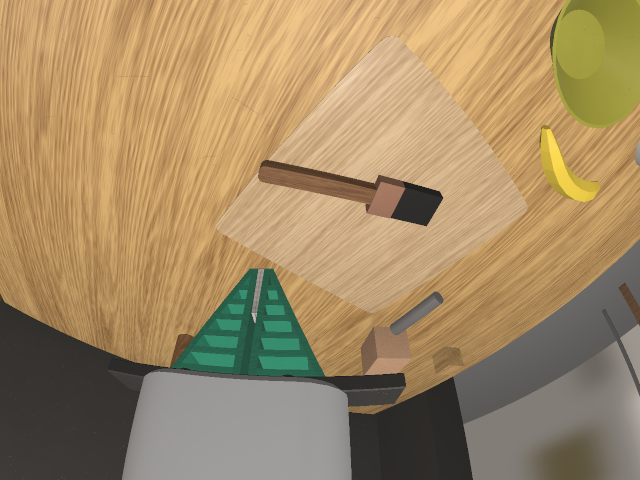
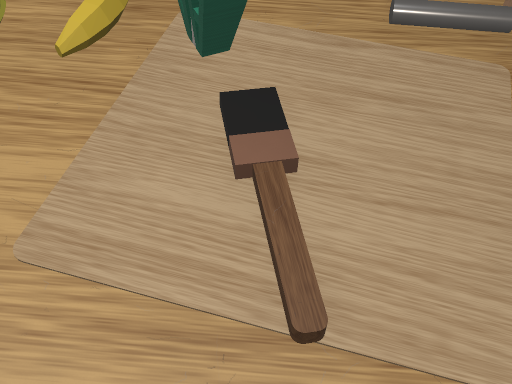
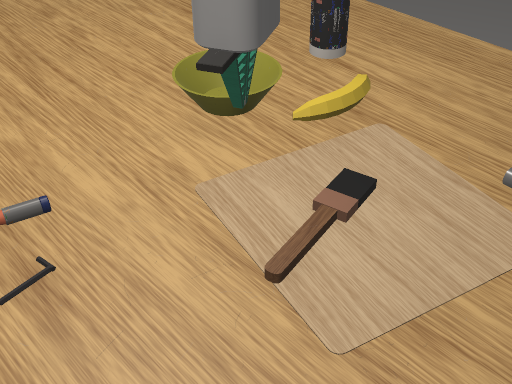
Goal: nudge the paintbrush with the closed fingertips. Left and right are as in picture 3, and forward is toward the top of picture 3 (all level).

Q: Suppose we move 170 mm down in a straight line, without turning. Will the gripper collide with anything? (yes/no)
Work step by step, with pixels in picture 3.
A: Path of the gripper's tip: [240, 104] to [244, 258]
Height above the table: 163 mm to -6 mm
After 164 mm, a finger hits the table at [241, 252].
Answer: yes
